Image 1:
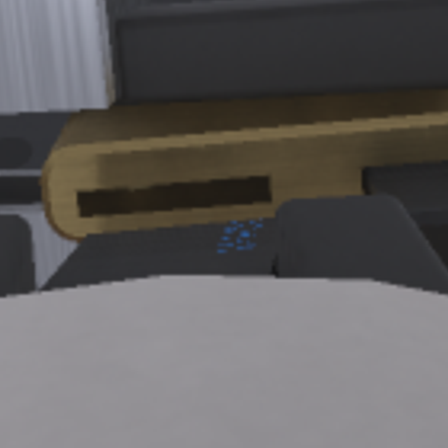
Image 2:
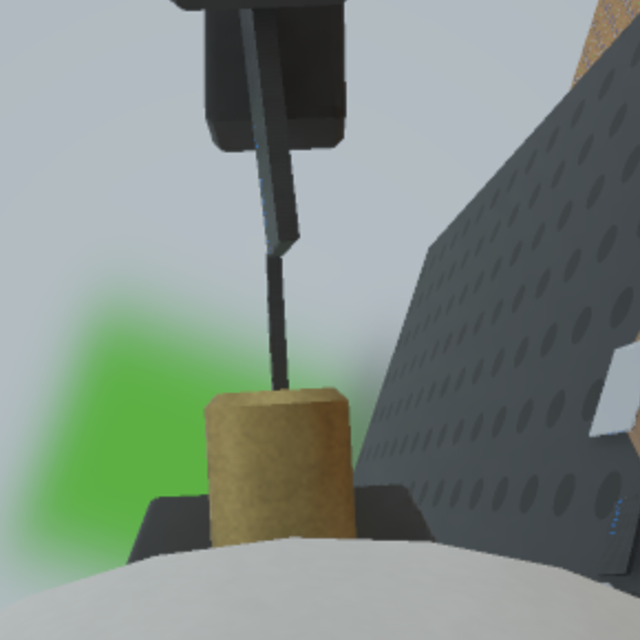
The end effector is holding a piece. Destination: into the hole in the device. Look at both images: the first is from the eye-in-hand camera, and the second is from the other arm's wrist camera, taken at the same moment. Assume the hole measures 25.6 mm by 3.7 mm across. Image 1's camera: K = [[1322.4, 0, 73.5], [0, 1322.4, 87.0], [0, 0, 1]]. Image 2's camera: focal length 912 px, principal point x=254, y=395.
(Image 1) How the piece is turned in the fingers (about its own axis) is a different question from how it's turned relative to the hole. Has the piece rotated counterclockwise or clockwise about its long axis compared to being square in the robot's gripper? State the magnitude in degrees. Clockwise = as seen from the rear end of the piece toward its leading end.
Counterclockwise, 4.2 degrees
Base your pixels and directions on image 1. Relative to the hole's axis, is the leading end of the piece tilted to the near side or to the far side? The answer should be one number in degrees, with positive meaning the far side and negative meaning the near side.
2.5
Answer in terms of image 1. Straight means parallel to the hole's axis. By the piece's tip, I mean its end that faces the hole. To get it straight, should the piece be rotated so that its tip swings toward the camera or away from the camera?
Toward the camera
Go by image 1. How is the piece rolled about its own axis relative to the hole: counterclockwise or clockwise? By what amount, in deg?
Counterclockwise, 2.1 degrees
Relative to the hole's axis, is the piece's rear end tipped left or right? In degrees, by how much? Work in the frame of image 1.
Left, 6.2 degrees
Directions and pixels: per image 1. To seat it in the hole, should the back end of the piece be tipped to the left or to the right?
right
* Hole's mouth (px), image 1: x=173, y=196
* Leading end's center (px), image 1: x=185, y=233
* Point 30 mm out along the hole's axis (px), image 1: x=164, y=267
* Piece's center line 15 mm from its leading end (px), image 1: x=168, y=265
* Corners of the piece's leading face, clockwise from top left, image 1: x=87, y=233, x=284, y=215, x=286, y=233, x=89, y=250
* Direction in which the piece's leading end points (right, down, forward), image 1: [0.21, -0.12, 0.97]
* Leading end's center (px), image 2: x=282, y=249
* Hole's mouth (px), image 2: x=284, y=391
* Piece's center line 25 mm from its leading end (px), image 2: x=255, y=15
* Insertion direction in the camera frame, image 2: [0.05, 1.00, -0.01]
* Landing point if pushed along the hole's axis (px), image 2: x=289, y=391
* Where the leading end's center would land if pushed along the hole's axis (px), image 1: x=188, y=199
